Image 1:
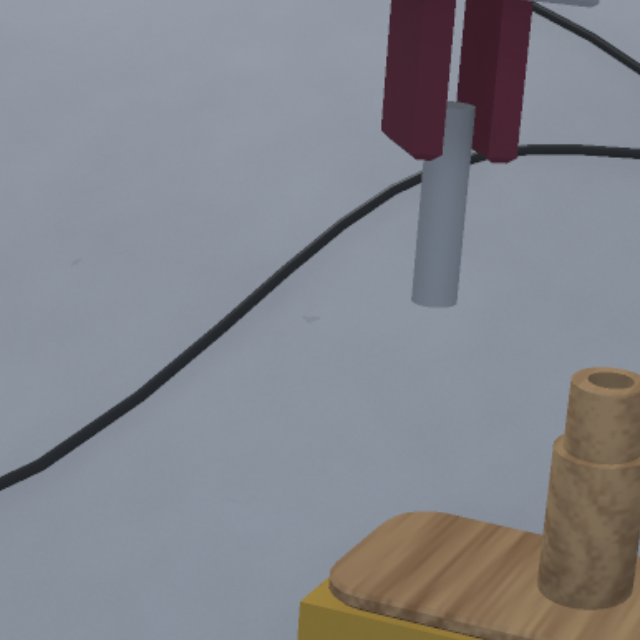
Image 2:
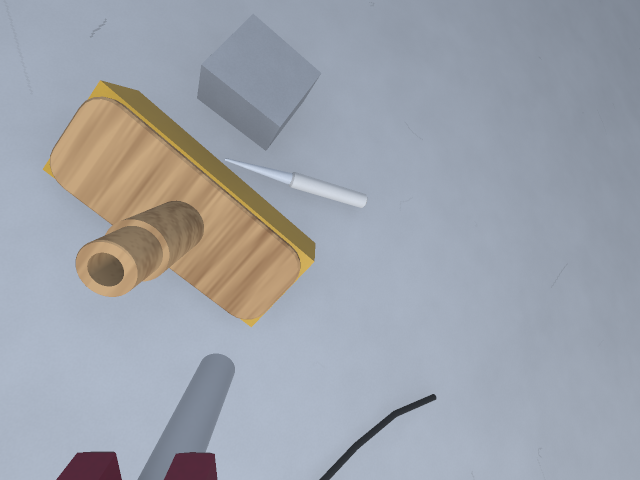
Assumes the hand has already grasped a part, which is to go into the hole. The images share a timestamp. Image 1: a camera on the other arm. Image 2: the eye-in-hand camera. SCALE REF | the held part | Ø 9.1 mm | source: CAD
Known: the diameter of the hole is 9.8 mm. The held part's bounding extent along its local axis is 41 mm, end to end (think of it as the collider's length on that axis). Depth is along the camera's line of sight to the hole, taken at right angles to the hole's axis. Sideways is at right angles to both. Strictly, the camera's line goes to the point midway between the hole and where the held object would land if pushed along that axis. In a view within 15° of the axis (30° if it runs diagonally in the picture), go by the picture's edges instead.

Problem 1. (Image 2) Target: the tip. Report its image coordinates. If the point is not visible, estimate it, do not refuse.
(217, 368)

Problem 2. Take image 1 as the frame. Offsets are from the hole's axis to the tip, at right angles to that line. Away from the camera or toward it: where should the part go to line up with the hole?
Toward it

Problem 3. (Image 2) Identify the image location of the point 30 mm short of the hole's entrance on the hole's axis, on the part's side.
(1, 332)

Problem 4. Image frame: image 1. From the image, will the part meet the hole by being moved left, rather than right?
No

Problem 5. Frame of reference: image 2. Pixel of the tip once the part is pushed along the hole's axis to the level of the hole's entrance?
(228, 344)

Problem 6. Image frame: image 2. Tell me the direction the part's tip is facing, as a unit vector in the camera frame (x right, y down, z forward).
[0.00, -0.29, 0.96]

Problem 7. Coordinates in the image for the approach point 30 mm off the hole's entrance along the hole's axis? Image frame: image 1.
(629, 241)

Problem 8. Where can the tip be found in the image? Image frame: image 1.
(434, 301)

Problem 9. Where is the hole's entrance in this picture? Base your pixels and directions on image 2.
(105, 269)

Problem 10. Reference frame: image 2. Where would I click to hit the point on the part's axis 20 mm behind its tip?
(187, 435)

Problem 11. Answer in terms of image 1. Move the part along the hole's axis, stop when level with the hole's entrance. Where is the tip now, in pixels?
(429, 348)

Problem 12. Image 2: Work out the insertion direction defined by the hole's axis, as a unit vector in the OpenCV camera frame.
[0.00, -0.29, 0.96]

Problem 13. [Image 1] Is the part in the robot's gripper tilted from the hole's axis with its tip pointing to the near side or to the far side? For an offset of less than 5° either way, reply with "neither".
neither

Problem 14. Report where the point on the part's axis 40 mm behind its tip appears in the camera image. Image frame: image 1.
(451, 110)

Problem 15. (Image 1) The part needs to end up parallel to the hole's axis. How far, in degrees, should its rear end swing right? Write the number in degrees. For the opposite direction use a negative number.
0

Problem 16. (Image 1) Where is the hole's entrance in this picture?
(611, 380)

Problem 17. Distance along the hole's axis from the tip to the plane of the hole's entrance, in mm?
10.5 mm
